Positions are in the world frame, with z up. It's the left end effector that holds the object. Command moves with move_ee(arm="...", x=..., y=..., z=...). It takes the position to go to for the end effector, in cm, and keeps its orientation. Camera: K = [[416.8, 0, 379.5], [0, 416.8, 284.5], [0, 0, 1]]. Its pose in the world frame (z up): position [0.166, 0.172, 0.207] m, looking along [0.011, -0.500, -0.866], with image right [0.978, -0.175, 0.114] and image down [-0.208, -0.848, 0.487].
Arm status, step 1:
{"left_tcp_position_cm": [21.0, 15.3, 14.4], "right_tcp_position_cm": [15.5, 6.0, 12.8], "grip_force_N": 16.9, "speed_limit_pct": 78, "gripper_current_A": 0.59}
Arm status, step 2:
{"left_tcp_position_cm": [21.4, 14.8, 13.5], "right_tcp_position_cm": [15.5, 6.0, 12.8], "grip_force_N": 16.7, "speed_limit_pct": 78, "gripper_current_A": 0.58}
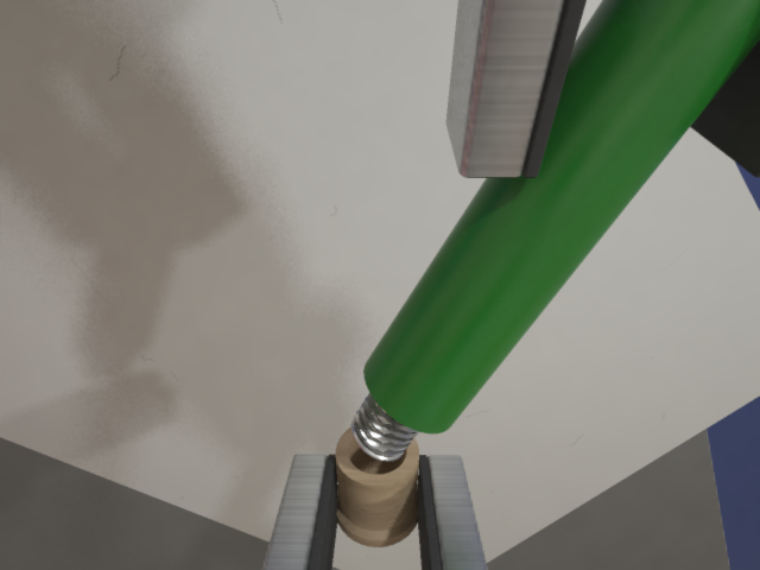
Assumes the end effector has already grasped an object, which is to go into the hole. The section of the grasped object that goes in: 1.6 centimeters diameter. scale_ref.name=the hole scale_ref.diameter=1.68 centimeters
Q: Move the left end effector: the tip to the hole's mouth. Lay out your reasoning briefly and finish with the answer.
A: Now at [21.4, 14.8, 13.5]
Move by [-0.2, -1.2, -0.5]
x: 21.4 - 0.2 = 21.2
y: 14.8 - 1.2 = 13.6
z: 13.5 - 0.5 = 13.0
So: move_ee(arm="left", x=21.2, y=13.6, z=13.0)
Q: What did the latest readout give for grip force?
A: 16.7 N
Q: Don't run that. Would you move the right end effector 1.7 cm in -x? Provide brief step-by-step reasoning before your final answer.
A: Now at [15.5, 6.0, 12.8]
Move by [-1.7, 0.0, 0.0]
x: 15.5 - 1.7 = 13.8
y: 6.0 + 0.0 = 6.0
z: 12.8 + 0.0 = 12.8
So: move_ee(arm="right", x=13.8, y=6.0, z=12.8)
